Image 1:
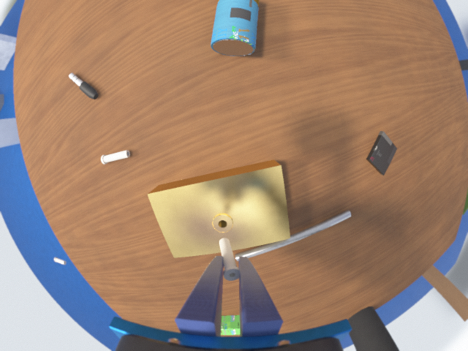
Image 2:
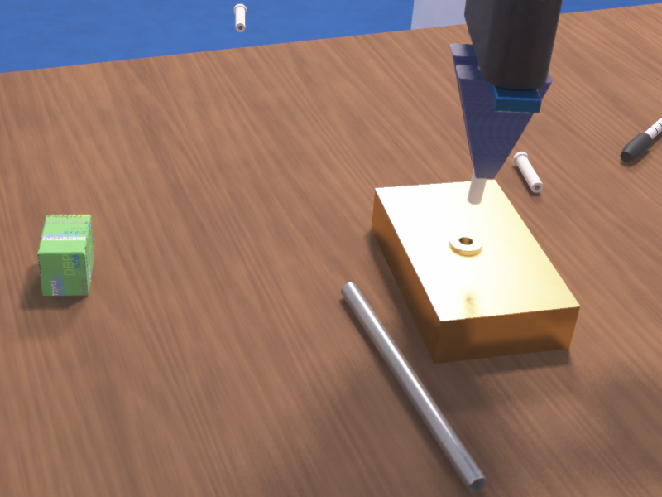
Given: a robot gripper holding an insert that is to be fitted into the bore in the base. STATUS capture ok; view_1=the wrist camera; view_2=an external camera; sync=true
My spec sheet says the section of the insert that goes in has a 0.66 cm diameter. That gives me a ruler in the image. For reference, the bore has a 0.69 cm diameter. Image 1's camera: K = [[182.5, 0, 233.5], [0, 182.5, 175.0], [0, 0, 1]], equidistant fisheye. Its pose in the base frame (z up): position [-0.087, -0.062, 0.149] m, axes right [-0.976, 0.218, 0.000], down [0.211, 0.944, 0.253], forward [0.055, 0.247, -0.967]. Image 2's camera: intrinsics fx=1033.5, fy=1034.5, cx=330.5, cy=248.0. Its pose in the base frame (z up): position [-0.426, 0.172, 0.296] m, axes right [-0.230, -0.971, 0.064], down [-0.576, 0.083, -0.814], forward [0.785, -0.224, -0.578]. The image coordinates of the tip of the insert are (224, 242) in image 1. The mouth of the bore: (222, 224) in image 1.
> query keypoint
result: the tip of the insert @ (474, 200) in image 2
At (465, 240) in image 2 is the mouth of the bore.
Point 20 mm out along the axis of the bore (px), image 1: (221, 238)
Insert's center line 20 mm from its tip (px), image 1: (229, 261)
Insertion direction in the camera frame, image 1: [0.00, -0.25, 0.97]
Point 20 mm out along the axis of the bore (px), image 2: (472, 204)
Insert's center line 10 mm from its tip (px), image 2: (478, 183)
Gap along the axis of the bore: 24.0 mm
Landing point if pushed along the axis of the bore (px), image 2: (466, 243)
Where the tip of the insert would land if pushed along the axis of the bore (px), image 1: (225, 224)

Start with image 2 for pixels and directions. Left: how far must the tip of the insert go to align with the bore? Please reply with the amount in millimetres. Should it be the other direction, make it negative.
0.5

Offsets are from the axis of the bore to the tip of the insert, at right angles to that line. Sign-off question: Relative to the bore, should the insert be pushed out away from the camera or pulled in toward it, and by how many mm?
Out away from the camera, 2.3 mm

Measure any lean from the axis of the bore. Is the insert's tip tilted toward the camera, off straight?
No.

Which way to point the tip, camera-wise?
Toward the camera.

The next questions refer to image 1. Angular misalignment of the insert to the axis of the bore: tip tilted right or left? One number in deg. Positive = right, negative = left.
-10

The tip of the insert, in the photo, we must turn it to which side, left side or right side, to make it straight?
right

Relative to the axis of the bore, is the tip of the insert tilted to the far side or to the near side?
Far side

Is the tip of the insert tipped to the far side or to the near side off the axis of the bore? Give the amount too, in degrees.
2° to the far side
